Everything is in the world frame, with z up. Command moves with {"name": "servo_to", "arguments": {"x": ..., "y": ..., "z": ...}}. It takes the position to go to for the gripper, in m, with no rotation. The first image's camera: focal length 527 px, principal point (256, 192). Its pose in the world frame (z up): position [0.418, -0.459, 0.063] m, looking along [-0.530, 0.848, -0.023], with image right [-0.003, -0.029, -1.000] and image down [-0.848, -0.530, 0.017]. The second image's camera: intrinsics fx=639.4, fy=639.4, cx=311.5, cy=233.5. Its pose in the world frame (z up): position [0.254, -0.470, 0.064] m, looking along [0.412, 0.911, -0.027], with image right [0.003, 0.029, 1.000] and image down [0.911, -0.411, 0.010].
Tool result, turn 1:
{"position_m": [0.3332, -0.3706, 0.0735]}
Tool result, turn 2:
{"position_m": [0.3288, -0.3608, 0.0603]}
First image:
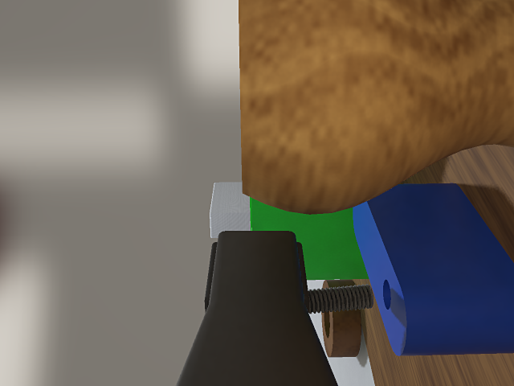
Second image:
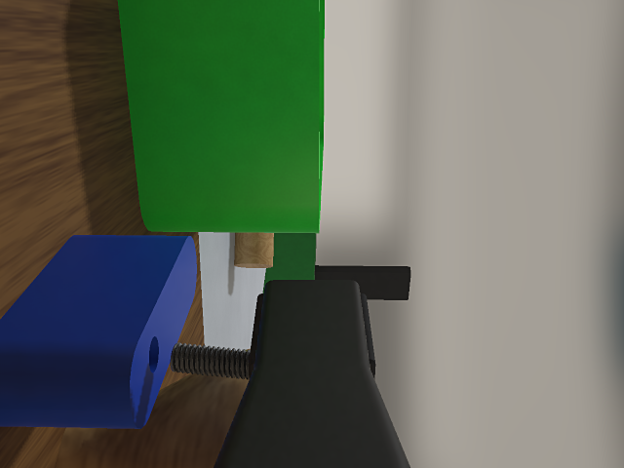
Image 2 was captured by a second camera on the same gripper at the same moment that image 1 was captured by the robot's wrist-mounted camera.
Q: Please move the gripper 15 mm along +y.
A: {"name": "servo_to", "arguments": {"x": 0.3288, "y": -0.3458, "z": 0.0603}}
